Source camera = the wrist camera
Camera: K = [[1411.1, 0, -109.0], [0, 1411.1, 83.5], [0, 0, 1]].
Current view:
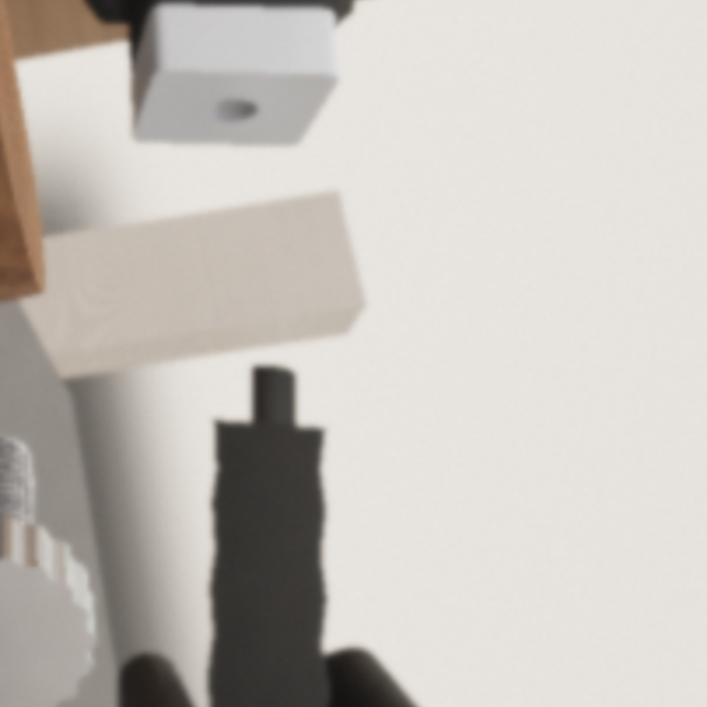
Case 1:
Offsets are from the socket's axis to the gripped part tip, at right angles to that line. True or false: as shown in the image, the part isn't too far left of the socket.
True
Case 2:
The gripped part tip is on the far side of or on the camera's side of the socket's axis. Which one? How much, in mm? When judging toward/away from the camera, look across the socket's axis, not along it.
camera's side, 5.3 mm
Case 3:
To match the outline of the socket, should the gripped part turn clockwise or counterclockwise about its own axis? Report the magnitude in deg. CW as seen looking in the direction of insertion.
Hard to tell from this view: somewhere between 23 deg clockwise and 5 deg counterclockwise. I'd look again from closer, or from another side.
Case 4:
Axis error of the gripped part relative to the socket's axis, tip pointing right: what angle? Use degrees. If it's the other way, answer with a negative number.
5
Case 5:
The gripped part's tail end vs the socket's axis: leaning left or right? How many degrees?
left, 5 deg
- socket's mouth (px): [230, 110]
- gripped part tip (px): [267, 371]
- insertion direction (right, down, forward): [0.04, -0.90, 0.43]
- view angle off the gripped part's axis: 75 deg
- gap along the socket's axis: 28.1 mm
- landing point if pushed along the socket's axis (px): [245, 87]
